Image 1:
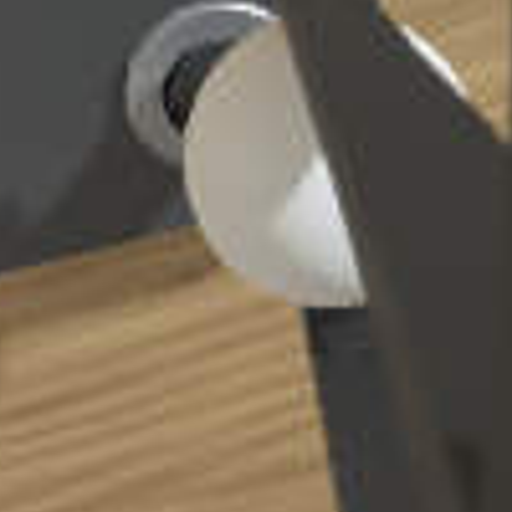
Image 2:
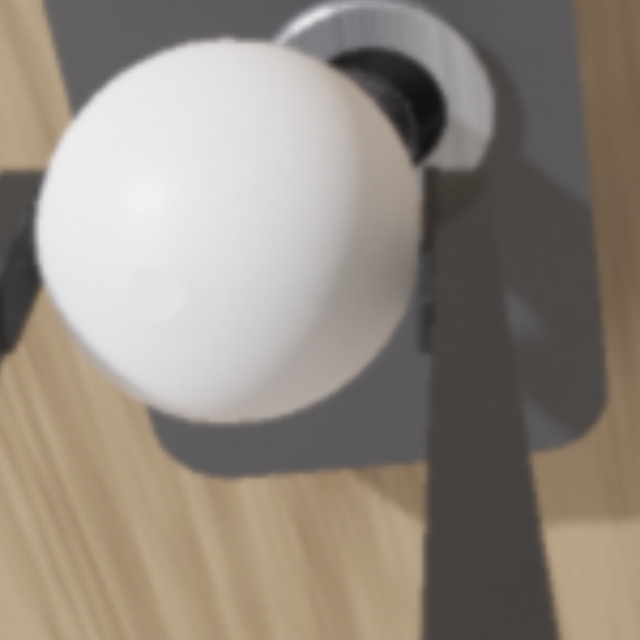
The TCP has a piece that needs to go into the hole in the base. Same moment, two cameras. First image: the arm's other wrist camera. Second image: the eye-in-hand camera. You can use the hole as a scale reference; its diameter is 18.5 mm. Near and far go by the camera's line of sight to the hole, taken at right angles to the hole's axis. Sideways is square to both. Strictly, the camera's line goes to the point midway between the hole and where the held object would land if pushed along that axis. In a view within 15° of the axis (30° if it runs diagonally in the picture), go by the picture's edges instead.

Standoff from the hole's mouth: 4.3 mm
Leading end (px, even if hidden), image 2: [353, 134]
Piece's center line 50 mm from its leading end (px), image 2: [187, 266]
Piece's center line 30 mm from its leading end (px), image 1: [301, 140]
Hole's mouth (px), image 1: [219, 92]
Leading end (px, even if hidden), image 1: [218, 93]
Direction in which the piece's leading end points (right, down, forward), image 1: [-0.19, -0.22, 0.96]
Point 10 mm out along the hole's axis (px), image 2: [369, 153]
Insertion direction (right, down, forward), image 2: [0.00, -0.46, 0.89]
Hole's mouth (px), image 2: [374, 113]
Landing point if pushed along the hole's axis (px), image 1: [214, 80]
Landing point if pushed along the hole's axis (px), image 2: [355, 117]

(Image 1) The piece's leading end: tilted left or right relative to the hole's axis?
Left

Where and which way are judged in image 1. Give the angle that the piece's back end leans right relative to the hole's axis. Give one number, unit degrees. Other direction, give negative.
16

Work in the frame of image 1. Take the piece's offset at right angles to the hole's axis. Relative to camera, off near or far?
Near

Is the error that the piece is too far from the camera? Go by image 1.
No

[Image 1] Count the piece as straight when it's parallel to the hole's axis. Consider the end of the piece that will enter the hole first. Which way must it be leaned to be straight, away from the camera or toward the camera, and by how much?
Toward the camera, 11°

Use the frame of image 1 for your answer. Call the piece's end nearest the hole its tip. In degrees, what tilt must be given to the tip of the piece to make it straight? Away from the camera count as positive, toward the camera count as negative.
-11°
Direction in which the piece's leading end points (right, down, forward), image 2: [0.23, -0.21, 0.95]

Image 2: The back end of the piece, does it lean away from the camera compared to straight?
No

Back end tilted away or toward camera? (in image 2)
toward
